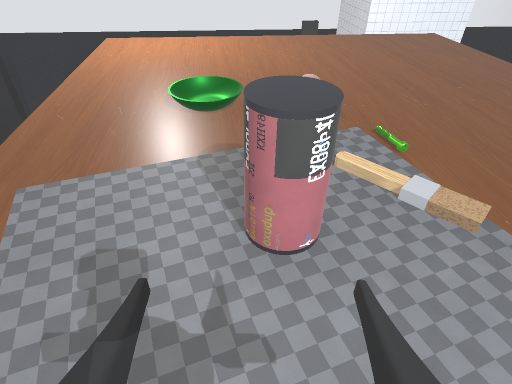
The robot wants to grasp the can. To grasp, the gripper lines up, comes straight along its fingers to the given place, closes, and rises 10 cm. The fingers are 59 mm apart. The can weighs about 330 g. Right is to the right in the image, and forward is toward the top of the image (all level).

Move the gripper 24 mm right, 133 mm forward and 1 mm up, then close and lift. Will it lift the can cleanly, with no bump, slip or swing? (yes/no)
no
